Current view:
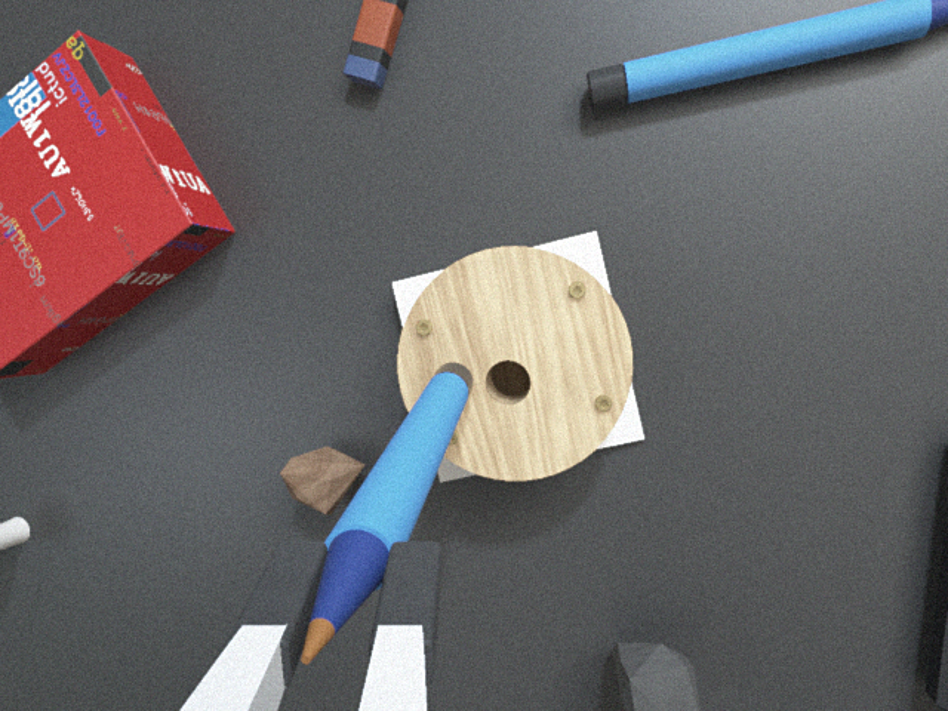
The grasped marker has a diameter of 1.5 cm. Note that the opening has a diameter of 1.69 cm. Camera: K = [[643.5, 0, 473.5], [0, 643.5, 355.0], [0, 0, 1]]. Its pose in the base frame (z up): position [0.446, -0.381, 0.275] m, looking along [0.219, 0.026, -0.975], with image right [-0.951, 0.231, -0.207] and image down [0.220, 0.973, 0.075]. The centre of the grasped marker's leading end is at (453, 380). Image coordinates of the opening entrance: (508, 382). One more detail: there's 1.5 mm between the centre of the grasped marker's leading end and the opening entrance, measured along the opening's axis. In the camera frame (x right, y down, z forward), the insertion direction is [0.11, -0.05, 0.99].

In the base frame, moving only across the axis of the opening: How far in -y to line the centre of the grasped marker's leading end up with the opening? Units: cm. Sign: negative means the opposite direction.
-0.54

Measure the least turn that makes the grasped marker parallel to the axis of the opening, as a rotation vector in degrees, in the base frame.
[11, -4, 1]

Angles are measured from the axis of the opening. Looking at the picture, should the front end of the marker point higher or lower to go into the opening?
lower

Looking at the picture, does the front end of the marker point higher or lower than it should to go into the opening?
higher

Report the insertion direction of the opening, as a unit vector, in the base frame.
[0.10, 0.00, -0.99]

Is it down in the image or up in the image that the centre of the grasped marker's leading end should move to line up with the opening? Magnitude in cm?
Down, 0.07 cm

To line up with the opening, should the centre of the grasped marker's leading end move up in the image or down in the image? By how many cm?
Down, 0.07 cm

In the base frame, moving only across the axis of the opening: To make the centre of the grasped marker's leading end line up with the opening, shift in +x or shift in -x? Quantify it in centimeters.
-x, 1.93 cm

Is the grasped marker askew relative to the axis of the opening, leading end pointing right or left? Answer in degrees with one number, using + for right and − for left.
1

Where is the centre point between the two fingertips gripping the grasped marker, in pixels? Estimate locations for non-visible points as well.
(360, 559)

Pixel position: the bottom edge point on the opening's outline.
(507, 405)

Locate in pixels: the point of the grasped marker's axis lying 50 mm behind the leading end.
(427, 430)

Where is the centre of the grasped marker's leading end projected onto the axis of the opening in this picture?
(507, 383)

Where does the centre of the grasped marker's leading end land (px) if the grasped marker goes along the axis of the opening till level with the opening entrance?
(454, 380)
